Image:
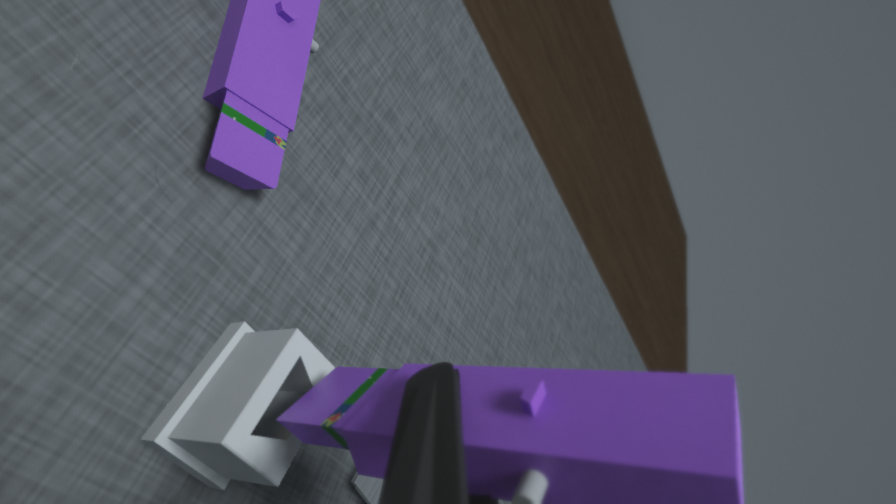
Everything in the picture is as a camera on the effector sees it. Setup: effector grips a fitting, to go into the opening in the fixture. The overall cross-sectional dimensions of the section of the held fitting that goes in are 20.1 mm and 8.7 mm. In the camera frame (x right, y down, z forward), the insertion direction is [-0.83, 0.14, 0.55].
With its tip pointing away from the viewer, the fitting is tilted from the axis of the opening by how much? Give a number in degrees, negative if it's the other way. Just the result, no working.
-4
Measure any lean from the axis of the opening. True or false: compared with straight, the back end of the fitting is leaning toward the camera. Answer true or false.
false
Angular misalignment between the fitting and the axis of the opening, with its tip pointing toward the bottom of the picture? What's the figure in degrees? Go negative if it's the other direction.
-2
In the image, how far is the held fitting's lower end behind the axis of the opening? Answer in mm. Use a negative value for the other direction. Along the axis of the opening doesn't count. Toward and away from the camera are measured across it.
+2.3
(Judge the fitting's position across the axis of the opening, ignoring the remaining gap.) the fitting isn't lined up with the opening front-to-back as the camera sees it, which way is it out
back, away from the camera
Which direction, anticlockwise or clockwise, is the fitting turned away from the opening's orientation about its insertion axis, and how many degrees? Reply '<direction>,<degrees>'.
clockwise,22
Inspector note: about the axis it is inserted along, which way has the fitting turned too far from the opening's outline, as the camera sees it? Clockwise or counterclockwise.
clockwise
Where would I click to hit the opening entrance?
(289, 404)
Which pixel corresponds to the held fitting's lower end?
(313, 407)
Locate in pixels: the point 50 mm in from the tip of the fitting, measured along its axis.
(524, 428)
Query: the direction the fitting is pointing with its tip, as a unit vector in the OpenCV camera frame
[-0.86, 0.08, 0.50]
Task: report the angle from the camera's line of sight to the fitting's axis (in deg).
46°
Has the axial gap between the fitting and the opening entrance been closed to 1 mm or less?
No
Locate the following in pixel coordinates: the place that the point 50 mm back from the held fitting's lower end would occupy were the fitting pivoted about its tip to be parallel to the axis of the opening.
(515, 415)
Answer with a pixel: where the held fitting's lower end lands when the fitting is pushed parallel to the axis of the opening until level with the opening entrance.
(296, 407)
